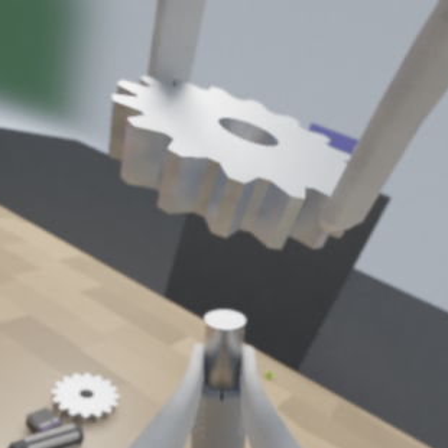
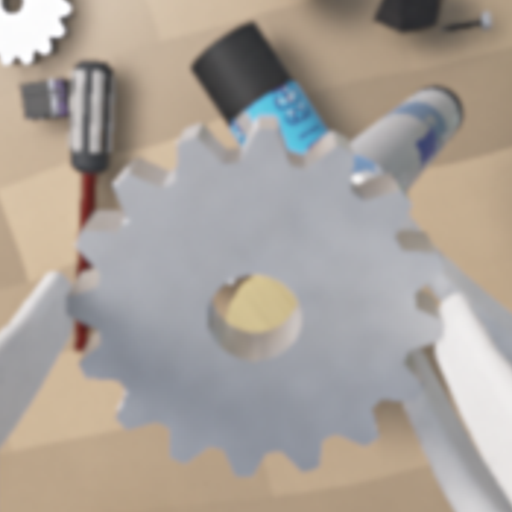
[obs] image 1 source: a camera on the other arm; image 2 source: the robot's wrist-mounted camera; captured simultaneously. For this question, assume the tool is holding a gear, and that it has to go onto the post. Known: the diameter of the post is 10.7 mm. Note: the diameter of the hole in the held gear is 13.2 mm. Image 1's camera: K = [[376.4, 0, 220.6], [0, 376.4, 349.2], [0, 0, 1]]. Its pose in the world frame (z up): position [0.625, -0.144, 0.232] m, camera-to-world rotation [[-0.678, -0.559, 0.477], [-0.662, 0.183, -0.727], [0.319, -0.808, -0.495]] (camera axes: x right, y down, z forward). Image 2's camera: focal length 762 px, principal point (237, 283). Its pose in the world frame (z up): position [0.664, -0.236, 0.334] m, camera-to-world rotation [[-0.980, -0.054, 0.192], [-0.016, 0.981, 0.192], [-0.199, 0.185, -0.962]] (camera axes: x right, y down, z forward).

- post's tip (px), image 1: (225, 319)
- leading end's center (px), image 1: (234, 177)
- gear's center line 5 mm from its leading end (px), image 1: (241, 154)
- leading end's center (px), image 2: (255, 292)
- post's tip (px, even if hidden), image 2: (320, 224)
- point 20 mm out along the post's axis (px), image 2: (285, 258)
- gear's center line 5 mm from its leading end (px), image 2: (254, 305)
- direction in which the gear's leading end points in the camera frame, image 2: [0.04, -0.37, 0.93]
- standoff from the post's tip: 35.0 mm
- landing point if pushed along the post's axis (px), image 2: (323, 225)
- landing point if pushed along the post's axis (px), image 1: (225, 320)
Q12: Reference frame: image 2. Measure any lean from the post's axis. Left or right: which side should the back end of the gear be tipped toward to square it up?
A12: Left
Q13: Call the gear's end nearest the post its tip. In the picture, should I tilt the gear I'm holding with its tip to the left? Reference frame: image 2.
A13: No
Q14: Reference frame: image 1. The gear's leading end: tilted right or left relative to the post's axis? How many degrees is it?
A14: 15° left
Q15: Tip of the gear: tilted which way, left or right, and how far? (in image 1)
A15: 15° to the left
